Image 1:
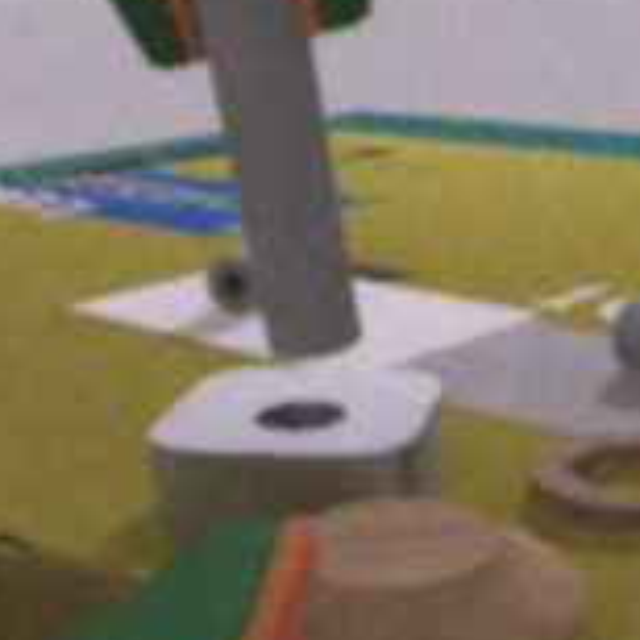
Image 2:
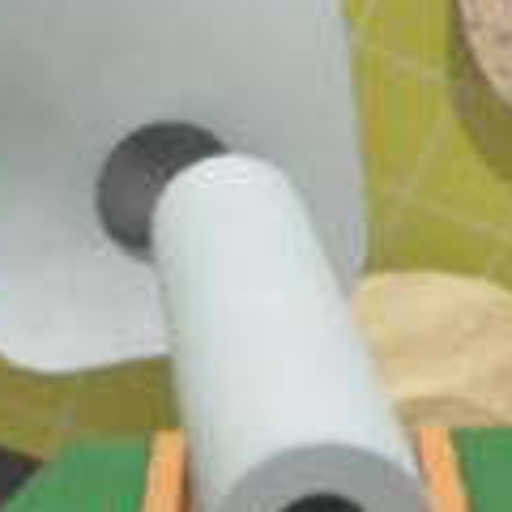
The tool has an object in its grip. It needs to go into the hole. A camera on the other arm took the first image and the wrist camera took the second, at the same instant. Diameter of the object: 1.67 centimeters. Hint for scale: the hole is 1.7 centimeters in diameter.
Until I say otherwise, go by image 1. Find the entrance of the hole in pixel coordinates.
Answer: x=301, y=415
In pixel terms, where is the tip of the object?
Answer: x=315, y=341
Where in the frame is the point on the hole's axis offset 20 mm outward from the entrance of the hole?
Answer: x=292, y=307
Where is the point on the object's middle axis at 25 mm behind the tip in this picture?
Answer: x=289, y=202
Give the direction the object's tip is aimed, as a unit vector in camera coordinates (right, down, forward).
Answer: [0.12, 0.87, 0.48]
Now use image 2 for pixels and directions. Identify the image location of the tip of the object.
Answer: x=228, y=232
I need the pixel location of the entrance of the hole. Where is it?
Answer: x=169, y=195
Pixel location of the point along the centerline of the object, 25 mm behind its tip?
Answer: x=255, y=322
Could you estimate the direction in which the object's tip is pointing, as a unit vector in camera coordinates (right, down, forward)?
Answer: [-0.09, -0.44, 0.89]
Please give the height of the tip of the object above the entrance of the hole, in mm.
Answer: 14.5
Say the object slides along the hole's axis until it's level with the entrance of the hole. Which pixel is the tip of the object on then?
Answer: x=208, y=205
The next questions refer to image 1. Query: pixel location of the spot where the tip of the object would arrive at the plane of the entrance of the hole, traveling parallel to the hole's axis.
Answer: x=321, y=419
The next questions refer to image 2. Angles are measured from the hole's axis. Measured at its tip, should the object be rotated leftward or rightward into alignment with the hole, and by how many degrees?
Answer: Leftward, 4°
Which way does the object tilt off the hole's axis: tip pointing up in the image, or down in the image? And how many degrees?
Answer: 7 deg up
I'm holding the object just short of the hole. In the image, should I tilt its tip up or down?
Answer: Down
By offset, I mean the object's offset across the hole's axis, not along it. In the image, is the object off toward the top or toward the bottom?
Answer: Bottom
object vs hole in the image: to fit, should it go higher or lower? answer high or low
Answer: high
